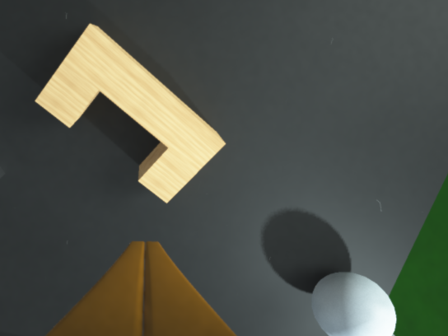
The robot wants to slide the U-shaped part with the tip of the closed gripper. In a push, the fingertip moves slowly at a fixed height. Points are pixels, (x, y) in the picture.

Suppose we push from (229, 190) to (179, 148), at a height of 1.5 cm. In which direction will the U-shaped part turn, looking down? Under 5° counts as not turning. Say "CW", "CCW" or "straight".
straight
